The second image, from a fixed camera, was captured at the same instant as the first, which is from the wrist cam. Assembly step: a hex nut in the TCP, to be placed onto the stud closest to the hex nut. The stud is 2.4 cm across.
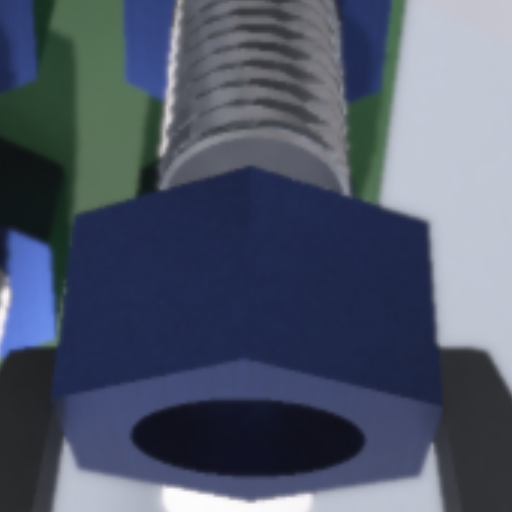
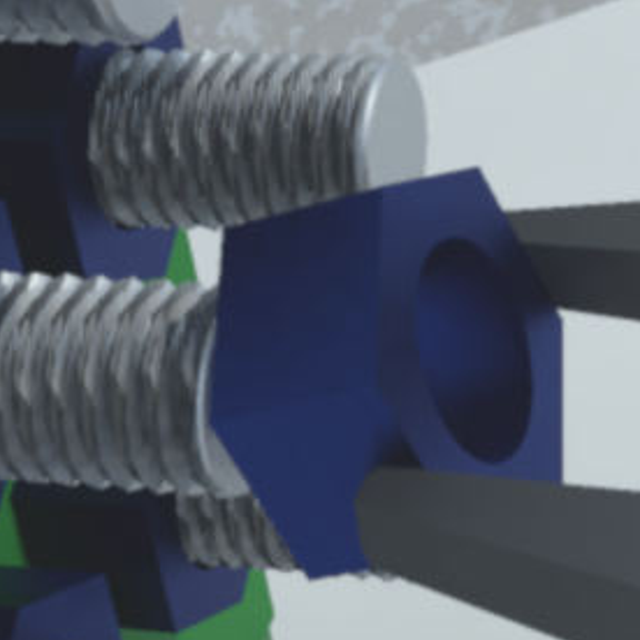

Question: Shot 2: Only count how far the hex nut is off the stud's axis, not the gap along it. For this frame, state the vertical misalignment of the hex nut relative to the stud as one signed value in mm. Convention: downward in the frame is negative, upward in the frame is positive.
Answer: +1.0 mm
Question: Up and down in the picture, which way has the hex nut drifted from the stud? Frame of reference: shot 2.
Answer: Up
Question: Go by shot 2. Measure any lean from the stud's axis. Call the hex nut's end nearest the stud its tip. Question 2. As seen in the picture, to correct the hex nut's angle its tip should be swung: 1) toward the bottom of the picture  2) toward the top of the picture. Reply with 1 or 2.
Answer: 2
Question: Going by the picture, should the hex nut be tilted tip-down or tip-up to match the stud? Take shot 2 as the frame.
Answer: tip-up
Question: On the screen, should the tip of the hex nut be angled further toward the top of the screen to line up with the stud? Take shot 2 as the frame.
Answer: Yes
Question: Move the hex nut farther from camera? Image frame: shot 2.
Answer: Yes
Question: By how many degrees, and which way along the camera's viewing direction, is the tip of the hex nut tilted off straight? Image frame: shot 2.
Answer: 11° away from the camera
